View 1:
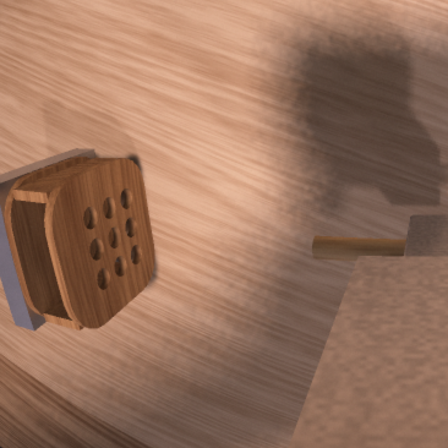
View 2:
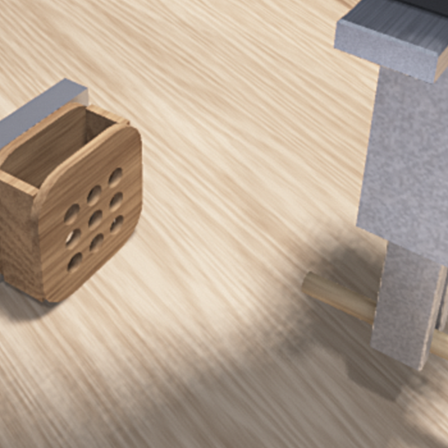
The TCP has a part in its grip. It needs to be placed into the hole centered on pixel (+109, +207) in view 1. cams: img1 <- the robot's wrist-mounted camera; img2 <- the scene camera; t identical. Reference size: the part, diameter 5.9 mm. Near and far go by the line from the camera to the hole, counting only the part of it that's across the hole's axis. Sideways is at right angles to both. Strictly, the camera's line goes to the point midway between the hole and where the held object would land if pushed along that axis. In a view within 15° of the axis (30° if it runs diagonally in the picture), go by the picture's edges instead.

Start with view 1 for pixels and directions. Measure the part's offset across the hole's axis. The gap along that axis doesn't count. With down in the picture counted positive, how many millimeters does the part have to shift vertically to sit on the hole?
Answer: -7 mm
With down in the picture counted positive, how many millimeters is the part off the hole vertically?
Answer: 7 mm
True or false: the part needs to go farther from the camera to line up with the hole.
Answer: True
